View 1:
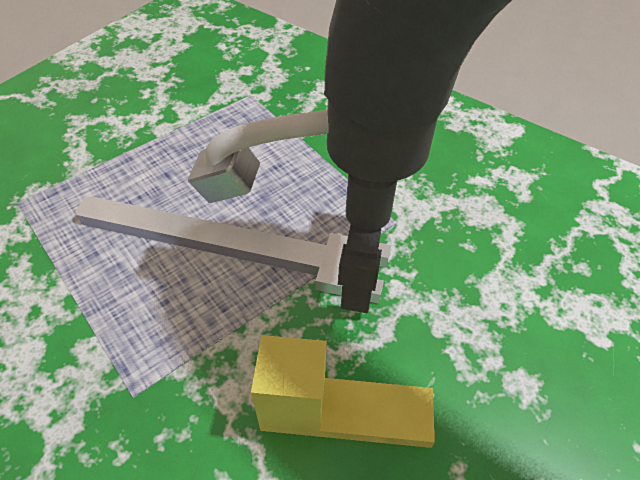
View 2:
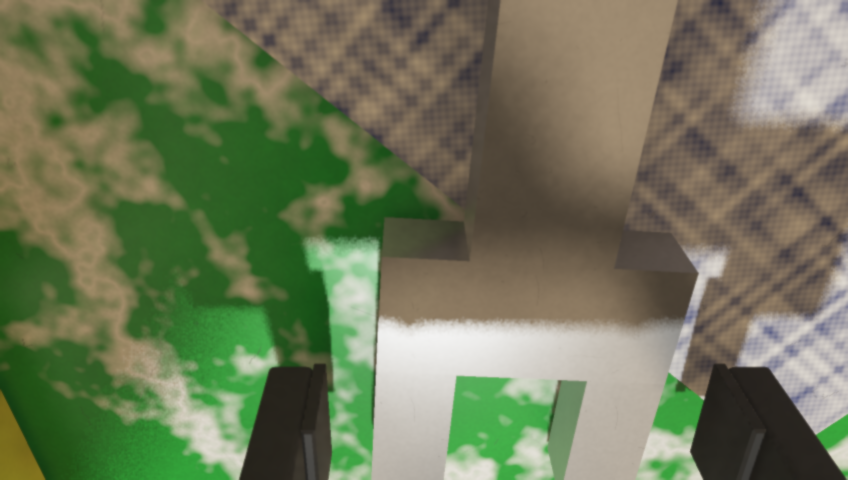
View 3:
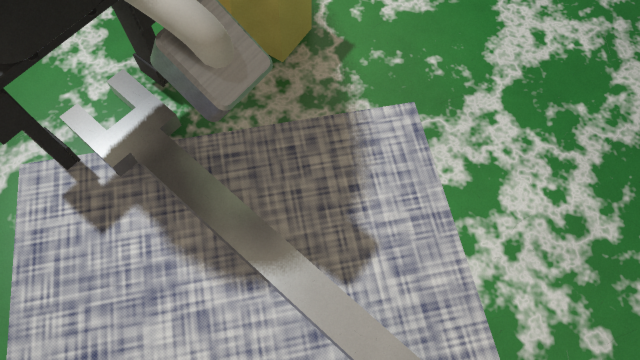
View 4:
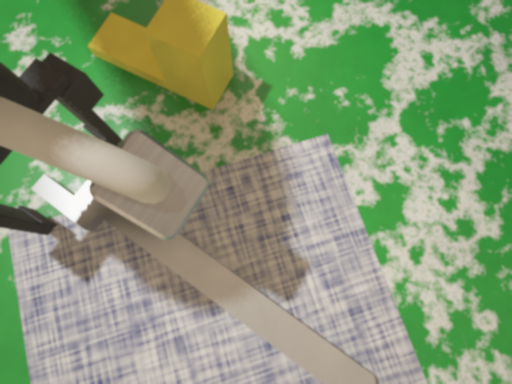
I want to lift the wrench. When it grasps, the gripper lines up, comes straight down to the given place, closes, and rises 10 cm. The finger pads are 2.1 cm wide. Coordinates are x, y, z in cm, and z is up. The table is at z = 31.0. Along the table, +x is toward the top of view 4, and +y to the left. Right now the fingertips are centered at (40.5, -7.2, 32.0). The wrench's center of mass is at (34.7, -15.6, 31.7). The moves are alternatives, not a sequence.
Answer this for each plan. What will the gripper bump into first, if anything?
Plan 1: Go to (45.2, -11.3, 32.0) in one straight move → The wrench
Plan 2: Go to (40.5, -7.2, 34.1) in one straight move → Nothing
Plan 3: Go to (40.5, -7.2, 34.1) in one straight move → Nothing
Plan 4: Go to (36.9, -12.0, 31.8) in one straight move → Nothing
